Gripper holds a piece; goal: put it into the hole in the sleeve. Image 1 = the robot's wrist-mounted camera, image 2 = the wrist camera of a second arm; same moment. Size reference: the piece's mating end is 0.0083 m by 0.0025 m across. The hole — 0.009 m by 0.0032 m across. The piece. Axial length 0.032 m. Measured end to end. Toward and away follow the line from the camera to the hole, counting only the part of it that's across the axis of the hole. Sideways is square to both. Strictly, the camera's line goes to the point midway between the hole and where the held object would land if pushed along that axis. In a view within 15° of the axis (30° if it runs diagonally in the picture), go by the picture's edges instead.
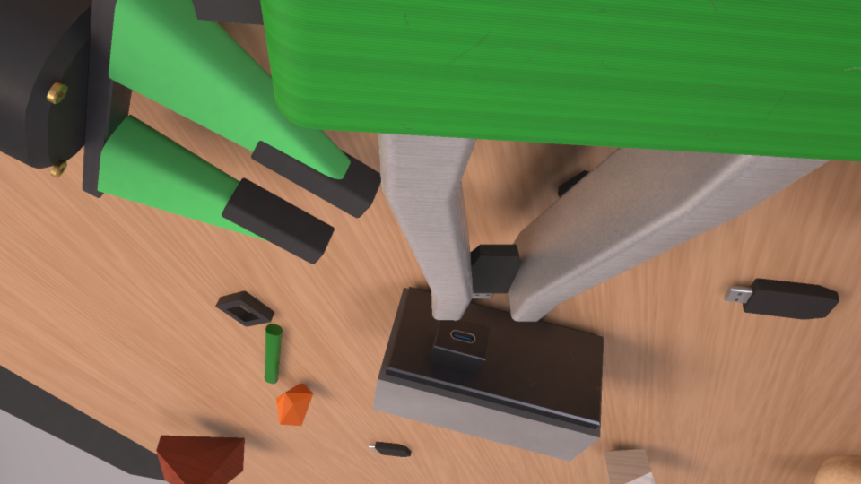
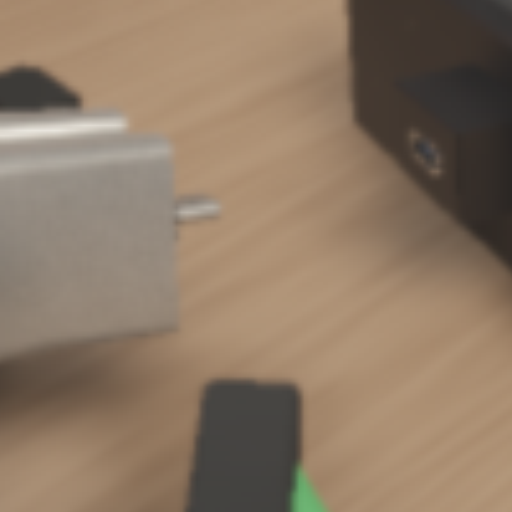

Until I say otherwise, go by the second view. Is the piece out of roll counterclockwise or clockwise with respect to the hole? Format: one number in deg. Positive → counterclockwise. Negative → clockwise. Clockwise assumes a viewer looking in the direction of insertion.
15
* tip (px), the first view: [480, 295]
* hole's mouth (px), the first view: [463, 336]
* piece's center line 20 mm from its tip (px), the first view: [491, 269]
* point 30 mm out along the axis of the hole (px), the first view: [479, 297]
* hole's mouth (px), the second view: [425, 152]
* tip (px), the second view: [210, 205]
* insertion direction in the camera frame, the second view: [0.92, -0.20, 0.35]
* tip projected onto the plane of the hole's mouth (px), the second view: [424, 152]
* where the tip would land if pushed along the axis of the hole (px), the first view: [463, 336]
